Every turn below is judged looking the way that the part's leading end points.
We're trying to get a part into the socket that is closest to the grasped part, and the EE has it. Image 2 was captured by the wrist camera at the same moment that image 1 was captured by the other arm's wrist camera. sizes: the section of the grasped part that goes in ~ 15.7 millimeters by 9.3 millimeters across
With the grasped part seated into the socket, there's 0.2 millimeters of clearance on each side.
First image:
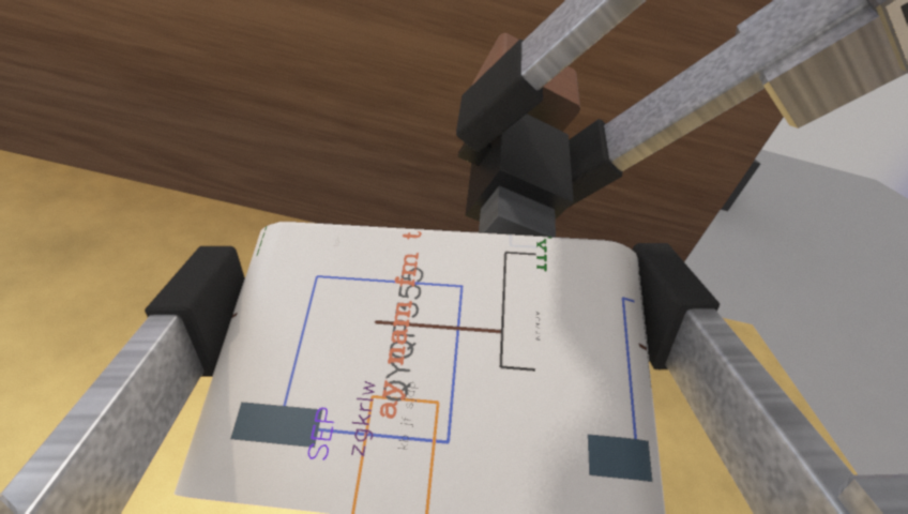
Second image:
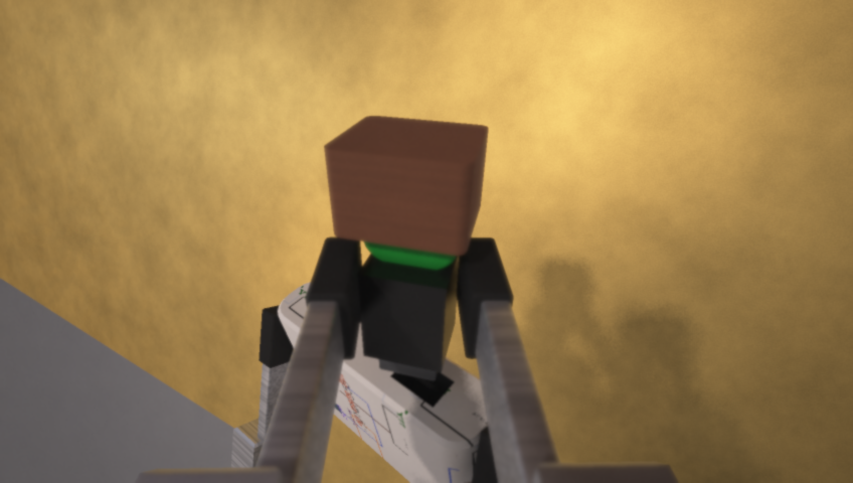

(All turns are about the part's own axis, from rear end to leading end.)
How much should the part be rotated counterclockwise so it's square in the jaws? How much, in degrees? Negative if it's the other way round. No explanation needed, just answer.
15.9

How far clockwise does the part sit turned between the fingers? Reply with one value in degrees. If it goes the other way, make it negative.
15.9
